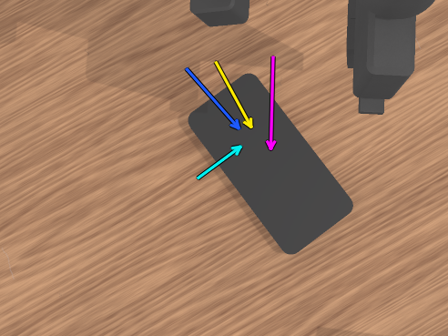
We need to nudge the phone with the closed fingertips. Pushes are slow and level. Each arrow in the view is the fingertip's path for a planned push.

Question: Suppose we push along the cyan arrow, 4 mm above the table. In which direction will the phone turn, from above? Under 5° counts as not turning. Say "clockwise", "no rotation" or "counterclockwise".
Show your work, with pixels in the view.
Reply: The push goes from (198, 177) to (240, 146).
In the view, it goes mostly right.
The center of mass is at (269, 163).
The push's line passes above the center of mass.
Pushing right, above the center of mass, turns it clockwise.
Answer: clockwise
